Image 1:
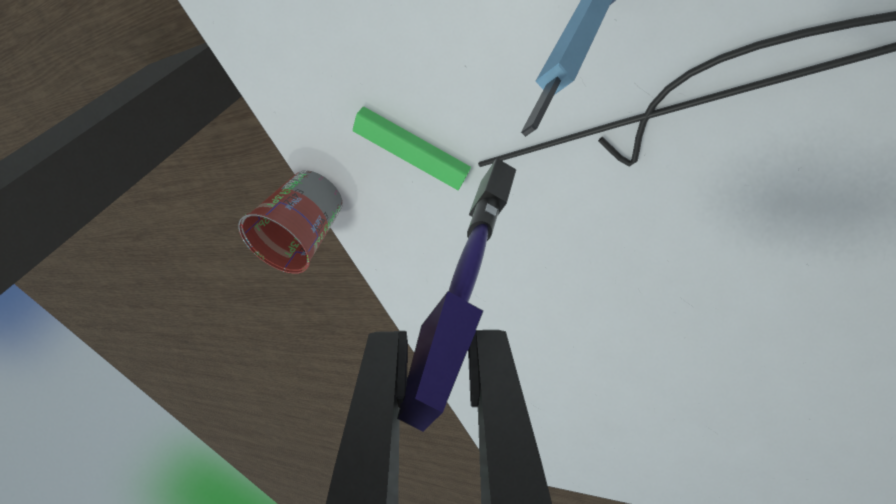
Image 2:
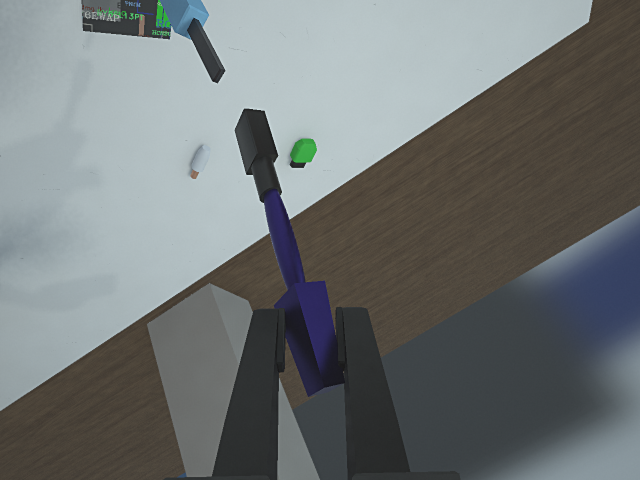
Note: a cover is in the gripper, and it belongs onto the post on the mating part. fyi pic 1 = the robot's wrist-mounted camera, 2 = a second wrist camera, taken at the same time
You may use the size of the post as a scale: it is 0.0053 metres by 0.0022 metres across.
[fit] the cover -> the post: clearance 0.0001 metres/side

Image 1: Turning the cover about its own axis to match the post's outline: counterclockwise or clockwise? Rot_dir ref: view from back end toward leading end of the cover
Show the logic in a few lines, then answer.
Across its leading end, its midline runs from (488, 169) to (508, 181)
Matched to the post, that would run from (490, 167) to (506, 183)
So it's rolled about 16° counterclockwise
=> clockwise

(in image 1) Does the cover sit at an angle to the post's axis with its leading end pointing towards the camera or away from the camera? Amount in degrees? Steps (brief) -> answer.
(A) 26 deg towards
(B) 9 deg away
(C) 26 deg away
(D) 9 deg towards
If it were straight, the cover would be seen about 42° from end-on
It's seen about 33° from end-on
Its back end leans 42 - 33 = 9° towards the camera, so its leading end points away from the camera
=> B

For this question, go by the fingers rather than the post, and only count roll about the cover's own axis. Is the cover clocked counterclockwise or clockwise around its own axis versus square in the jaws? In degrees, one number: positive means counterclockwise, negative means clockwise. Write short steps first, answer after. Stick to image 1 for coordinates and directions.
Across its leading end, its midline runs from (488, 169) to (508, 181)
Square in the fingers, that would run from (487, 173) to (510, 176)
So it's rolled about 27° clockwise
=> -27

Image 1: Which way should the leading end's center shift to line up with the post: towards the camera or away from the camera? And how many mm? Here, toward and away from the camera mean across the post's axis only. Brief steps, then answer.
Image 1: leading end at (498, 175), post at (528, 131)
Image 2: leading end at (249, 120), post at (219, 77)
Let g be the gap along the axis, d the offset away from image 1's camera, and s the offset to the right in image 1
s ≈ -1.9 mm
In image 1 it looks 14.7 mm out along the axis: 0.6 g + 0.8 d + 0.01 s = 14.7
In image 2 it looks 14.5 mm out along the axis: 0.61 g - 0.68 d - 0.4 s = 14.5
Solving: g = 23.4 mm, d = 0.8 mm
=> towards, 0.8 mm
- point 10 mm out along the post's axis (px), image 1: (519, 149)
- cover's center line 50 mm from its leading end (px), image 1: (459, 294)
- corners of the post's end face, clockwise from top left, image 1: (522, 133), (532, 127), (534, 129), (524, 136)
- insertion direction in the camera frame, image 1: [0.37, -0.68, 0.63]
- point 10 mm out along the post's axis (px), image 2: (228, 95)
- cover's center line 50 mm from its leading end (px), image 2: (291, 268)
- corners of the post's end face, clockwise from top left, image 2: (221, 71), (223, 72), (217, 82), (214, 81)
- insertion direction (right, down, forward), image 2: [-0.41, -0.77, 0.49]
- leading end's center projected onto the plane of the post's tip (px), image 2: (225, 74)
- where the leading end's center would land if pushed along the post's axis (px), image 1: (522, 131)

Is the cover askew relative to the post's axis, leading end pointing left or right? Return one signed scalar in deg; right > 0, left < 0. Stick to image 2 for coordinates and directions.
9

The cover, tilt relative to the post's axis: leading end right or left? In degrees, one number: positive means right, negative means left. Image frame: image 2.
9
